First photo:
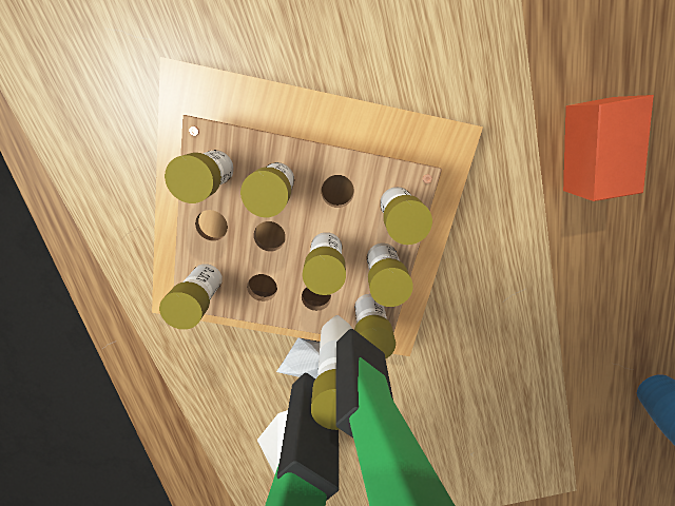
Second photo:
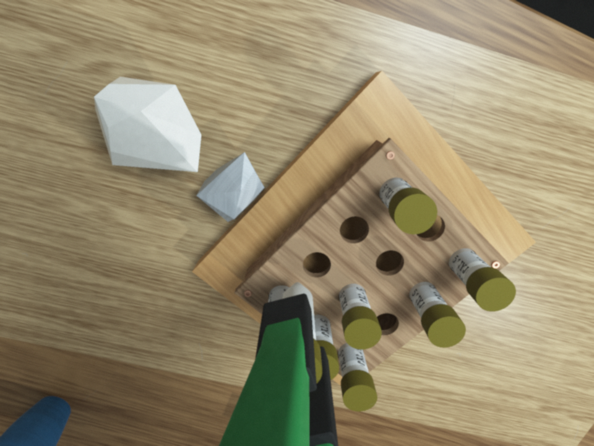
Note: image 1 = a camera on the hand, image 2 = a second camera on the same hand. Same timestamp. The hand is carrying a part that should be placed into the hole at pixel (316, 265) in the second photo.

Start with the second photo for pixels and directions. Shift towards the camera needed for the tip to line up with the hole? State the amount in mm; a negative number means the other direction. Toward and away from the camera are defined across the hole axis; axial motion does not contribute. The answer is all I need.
5.3
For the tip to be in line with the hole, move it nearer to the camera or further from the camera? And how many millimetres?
nearer, 5.3 mm
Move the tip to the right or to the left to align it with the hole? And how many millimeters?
right, 10.8 mm
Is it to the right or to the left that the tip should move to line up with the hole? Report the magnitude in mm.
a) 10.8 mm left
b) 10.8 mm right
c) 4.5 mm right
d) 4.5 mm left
b
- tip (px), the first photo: [337, 318]
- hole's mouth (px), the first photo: [316, 297]
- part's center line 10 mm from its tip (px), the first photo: [337, 329]
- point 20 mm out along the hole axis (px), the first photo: [314, 317]
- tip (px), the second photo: [297, 285]
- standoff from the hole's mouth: 11.1 mm
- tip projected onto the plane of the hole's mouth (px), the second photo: [297, 274]
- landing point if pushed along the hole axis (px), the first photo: [337, 307]
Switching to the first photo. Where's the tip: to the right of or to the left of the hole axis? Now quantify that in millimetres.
right, 10.9 mm
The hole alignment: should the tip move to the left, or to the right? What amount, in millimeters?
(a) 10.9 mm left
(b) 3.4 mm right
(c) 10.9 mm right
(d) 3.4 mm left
a
